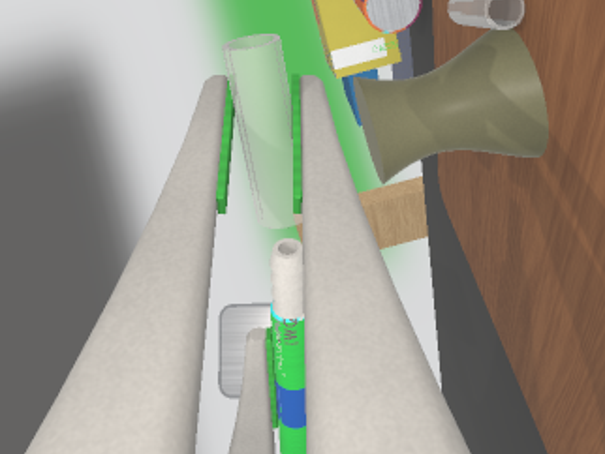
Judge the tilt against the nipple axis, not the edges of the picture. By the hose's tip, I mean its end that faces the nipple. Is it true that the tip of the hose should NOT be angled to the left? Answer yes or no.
no
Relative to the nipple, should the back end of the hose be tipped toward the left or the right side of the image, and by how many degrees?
Toward the right side, 6.9 degrees
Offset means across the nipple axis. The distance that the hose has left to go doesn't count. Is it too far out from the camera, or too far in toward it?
Too far in toward the camera, 2.9 mm.
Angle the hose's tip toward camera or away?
away
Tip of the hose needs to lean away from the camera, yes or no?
Yes
